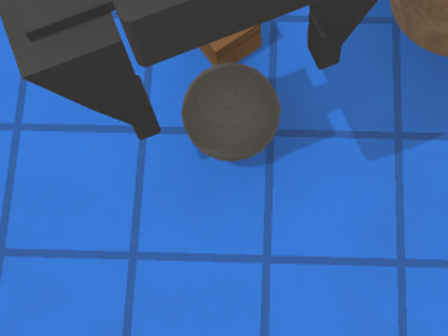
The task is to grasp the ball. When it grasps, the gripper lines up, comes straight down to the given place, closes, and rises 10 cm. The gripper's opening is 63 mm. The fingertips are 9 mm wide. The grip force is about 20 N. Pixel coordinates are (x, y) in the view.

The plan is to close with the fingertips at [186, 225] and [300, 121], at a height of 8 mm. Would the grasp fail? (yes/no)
yes
